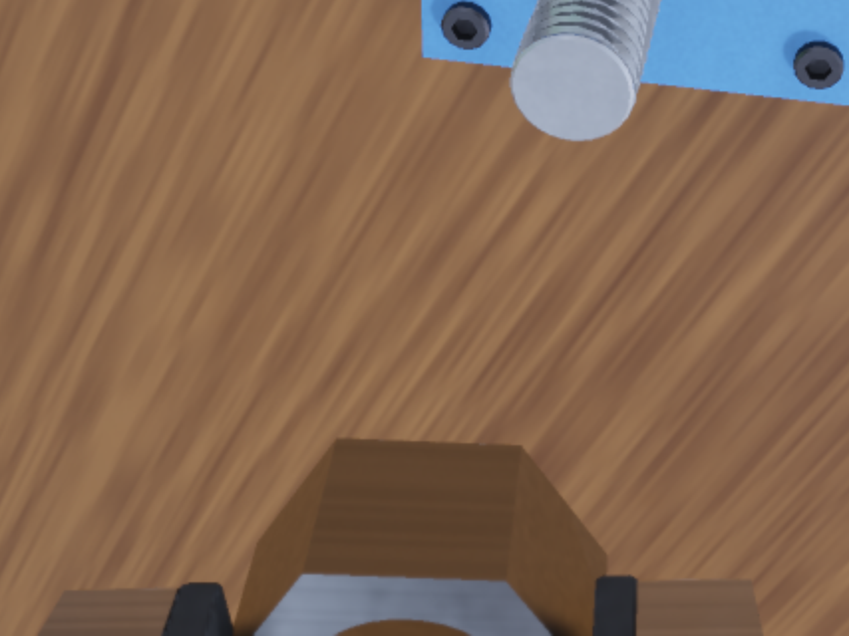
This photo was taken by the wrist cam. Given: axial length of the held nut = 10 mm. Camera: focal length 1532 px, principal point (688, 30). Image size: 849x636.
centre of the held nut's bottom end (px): (433, 545)
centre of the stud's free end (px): (571, 90)
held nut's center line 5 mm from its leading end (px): (422, 611)
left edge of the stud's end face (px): (511, 71)
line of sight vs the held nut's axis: 50.8°
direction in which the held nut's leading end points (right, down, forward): [-0.01, -0.53, 0.85]
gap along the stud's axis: 50.7 mm
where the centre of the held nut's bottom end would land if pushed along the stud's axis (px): (572, 110)
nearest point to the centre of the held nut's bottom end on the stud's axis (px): (430, 521)
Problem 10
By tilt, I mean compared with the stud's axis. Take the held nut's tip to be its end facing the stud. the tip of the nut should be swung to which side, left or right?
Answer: right
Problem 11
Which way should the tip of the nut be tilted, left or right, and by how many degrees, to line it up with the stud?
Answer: Right, 6.8 degrees
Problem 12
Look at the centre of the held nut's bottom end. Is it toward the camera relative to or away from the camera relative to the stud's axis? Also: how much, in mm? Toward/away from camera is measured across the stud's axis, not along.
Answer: 2.0 mm away
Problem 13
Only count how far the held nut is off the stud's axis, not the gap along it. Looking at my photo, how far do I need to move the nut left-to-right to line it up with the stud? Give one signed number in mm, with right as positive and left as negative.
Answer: -0.7 mm
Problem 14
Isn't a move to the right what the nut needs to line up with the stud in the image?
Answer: No
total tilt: 6.8°
